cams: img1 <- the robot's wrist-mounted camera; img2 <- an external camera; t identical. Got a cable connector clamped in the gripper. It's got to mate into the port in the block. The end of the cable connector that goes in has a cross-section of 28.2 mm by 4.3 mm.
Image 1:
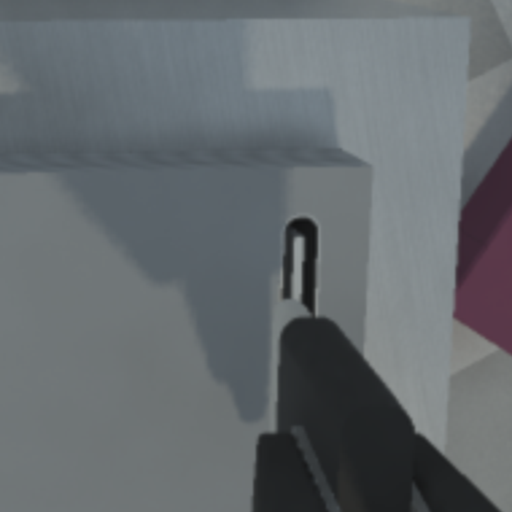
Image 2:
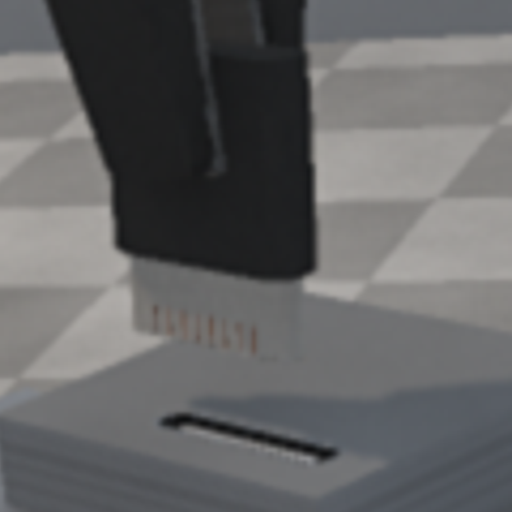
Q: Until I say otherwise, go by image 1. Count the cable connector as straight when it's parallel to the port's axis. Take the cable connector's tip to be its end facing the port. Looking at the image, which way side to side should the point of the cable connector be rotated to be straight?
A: Left
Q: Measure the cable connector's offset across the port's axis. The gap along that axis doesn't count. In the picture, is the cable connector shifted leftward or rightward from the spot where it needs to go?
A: It's shifted leftward.
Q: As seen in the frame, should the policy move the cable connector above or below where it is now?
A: Above
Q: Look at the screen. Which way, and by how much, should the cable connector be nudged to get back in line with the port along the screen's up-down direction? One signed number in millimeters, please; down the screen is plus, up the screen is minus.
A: -8.2 mm
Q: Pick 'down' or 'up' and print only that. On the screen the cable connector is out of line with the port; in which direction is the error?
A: down
